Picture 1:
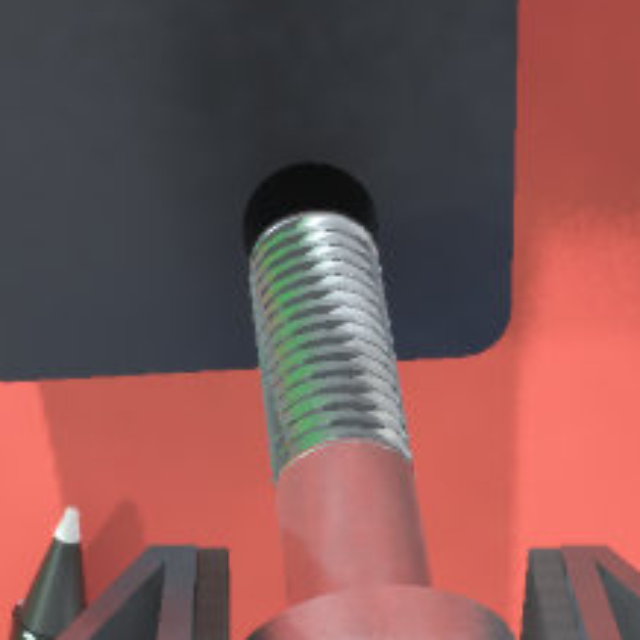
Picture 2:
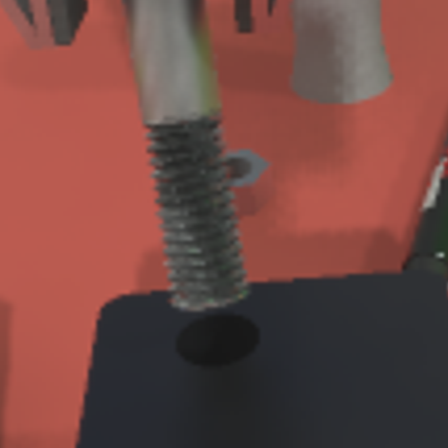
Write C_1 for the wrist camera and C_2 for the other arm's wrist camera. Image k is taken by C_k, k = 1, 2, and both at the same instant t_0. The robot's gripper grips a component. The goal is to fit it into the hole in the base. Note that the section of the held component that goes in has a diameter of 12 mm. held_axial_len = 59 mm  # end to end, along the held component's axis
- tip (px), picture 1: (312,258)
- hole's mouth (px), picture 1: (310,229)
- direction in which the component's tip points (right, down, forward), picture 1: [-0.09, -0.81, 0.58]
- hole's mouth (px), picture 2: (217,339)
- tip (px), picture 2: (211,298)
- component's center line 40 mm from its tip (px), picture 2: (168,31)
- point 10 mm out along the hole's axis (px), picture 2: (208,286)
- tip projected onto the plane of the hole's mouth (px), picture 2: (218,339)
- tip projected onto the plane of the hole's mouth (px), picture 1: (309,229)
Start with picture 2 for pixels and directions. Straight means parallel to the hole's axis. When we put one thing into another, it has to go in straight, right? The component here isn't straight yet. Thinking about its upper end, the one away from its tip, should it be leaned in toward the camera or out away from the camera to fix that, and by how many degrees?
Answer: In toward the camera, 21.4 degrees.
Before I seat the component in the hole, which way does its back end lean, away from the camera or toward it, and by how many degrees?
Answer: Away from the camera, by 21.4 degrees.
